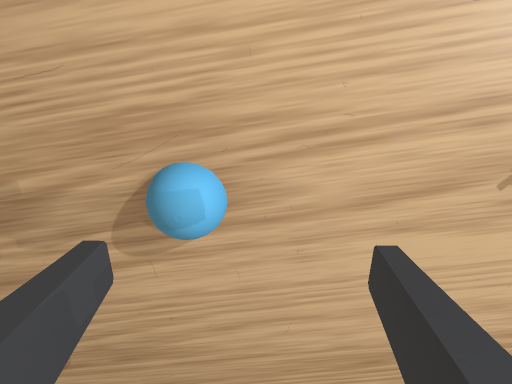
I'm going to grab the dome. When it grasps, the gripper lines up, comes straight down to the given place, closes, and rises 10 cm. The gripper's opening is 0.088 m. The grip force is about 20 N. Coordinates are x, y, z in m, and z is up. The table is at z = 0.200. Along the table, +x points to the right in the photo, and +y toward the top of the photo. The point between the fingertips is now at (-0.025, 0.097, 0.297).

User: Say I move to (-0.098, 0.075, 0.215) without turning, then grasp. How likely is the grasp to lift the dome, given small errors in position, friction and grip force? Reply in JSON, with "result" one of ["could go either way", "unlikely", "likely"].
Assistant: {"result": "unlikely"}

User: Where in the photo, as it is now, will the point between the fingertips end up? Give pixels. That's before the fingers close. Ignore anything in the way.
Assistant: (130, 208)
